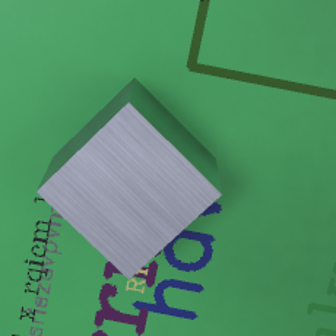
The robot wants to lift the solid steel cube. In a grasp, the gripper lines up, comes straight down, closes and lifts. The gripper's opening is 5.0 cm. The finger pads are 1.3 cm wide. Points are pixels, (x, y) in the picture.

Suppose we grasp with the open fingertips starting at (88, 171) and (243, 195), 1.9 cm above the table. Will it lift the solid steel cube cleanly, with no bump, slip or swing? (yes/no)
no
